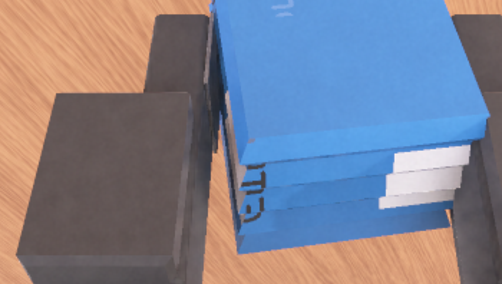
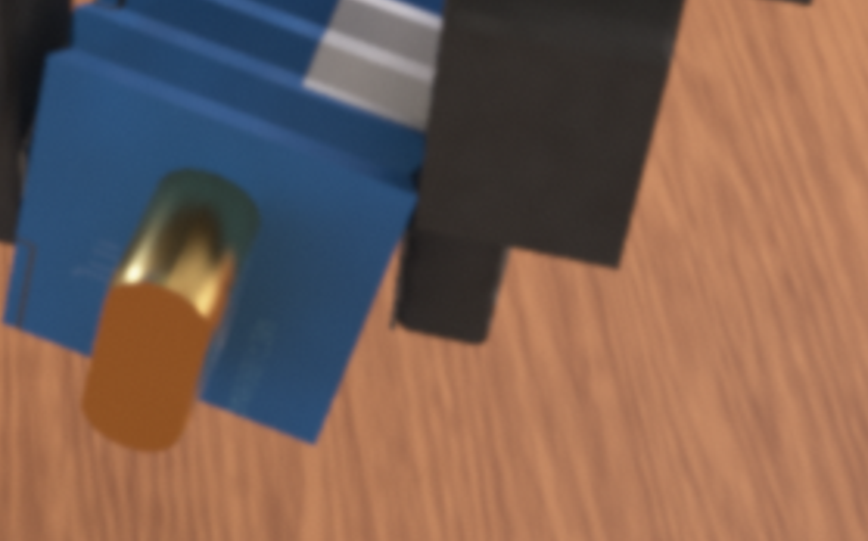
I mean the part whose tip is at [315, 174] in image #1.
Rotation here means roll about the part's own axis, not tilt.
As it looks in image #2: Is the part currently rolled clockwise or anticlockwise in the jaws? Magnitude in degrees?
clockwise, 10°
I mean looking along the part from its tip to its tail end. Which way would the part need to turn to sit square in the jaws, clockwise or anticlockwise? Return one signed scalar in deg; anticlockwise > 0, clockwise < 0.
+10
